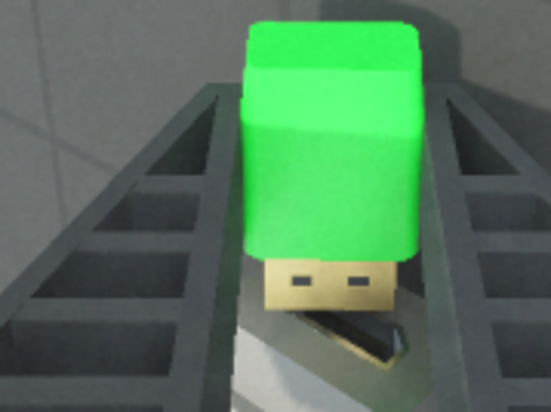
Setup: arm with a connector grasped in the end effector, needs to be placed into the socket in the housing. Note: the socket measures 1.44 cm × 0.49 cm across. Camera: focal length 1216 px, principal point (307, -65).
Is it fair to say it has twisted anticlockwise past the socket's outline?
Yes

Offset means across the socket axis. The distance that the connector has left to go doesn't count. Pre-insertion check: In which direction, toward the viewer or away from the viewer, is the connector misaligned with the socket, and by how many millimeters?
Away from the viewer, 1.4 mm

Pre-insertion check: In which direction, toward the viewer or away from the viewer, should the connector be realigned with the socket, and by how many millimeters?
Toward the viewer, 1.4 mm

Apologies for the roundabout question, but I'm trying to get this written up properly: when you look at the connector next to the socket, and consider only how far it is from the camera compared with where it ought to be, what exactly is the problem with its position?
It's too far from the camera

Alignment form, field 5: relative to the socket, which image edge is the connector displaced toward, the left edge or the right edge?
Left edge
